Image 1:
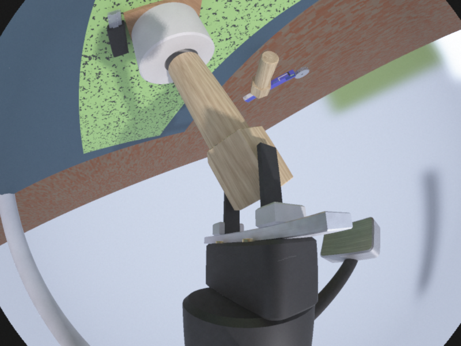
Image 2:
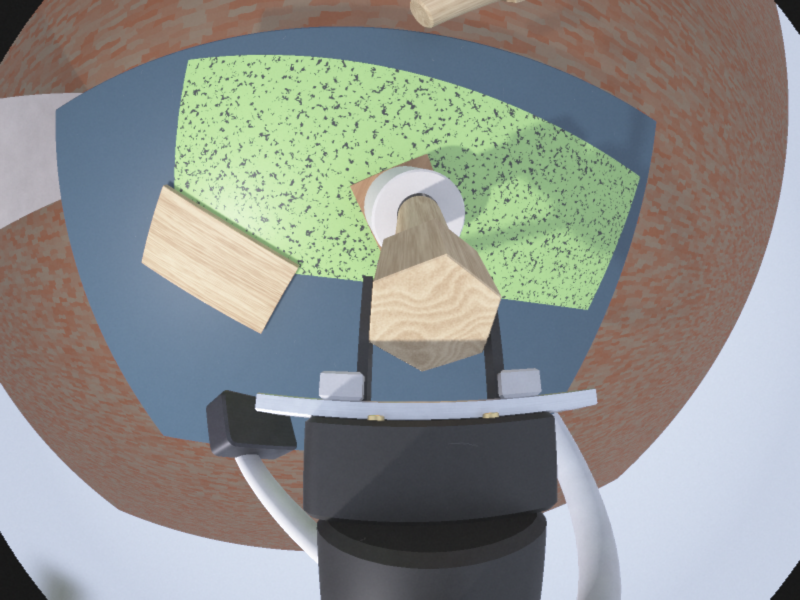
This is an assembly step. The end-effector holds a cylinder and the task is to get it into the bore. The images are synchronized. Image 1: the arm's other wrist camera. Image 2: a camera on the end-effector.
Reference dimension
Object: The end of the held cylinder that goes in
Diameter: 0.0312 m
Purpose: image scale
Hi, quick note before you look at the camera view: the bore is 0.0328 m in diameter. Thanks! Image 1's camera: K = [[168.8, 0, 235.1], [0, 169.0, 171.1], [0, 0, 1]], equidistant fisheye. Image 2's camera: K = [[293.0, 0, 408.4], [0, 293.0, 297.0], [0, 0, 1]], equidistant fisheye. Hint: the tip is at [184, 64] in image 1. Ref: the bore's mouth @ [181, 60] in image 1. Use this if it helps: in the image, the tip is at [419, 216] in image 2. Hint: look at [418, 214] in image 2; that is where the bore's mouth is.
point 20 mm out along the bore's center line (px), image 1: [188, 76]
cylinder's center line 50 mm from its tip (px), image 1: [207, 101]
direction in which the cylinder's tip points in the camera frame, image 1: [-0.50, -0.86, 0.13]
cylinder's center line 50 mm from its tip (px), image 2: [422, 239]
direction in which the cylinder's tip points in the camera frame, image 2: [0.00, -0.51, 0.86]
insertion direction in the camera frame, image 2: [-0.25, -0.46, 0.85]
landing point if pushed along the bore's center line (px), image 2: [417, 214]
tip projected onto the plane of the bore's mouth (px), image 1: [182, 60]
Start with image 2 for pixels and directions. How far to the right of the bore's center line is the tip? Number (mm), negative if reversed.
-1.1
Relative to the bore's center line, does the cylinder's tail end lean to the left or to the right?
left
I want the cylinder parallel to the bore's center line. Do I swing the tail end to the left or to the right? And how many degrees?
right, 14 deg
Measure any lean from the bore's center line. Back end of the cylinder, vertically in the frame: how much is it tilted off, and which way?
2°, down
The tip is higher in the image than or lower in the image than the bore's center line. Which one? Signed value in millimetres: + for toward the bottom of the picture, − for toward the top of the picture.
-0.1
